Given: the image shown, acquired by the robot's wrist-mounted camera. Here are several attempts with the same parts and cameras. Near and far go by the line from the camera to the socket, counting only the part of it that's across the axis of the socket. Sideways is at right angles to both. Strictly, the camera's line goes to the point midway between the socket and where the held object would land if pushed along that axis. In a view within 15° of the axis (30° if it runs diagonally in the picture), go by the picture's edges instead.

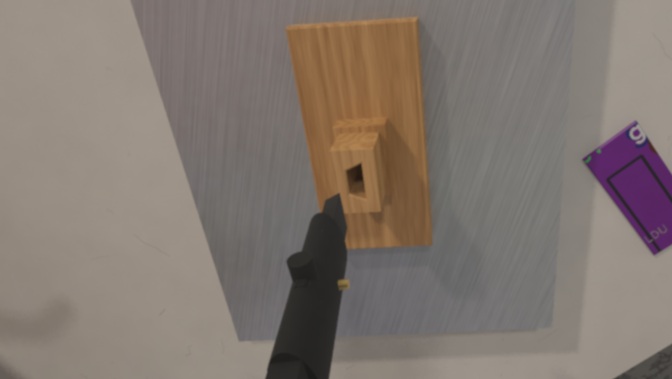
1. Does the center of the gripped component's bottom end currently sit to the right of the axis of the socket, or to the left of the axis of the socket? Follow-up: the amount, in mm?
2.3 mm left
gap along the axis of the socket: 29.4 mm

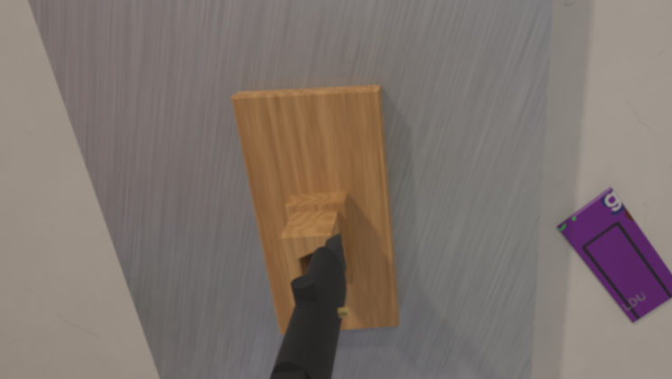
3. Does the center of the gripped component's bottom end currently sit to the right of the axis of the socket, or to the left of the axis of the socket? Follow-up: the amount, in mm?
4.8 mm right
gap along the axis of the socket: 1.5 mm

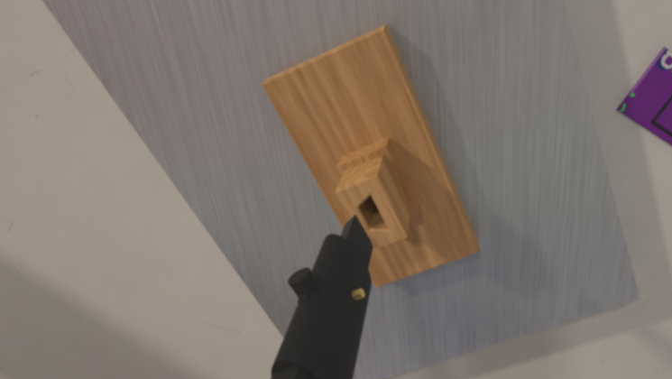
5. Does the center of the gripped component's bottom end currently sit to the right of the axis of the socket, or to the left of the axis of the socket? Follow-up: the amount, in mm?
2.4 mm left
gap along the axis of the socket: 15.2 mm
